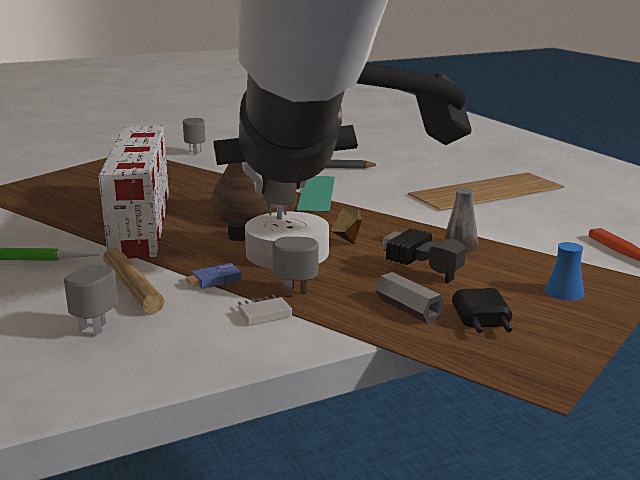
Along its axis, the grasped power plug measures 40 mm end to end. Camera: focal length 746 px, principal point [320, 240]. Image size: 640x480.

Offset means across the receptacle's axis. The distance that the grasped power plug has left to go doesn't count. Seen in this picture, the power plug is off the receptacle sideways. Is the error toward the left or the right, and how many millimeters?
Toward the left, 6.0 mm

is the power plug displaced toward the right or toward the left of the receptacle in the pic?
toward the left

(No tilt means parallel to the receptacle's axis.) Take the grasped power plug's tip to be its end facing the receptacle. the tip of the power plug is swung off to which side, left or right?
left

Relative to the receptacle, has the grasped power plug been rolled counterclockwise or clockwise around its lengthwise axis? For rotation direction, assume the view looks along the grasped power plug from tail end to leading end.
Clockwise

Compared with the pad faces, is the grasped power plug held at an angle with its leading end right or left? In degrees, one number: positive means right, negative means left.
-6.5

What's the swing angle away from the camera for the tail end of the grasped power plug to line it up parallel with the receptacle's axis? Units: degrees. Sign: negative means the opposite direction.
0.6

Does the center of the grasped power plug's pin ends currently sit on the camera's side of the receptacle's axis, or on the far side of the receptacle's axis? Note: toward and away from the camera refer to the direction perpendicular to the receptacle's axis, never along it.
Far side

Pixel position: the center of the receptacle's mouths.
[285, 225]

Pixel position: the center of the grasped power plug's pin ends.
[278, 216]

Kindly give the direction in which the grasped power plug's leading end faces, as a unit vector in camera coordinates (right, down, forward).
[-0.06, 0.92, 0.38]

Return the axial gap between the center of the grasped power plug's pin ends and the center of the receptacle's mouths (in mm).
4.2

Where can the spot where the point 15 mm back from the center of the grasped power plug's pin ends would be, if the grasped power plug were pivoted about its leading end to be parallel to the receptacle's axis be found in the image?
[277, 198]
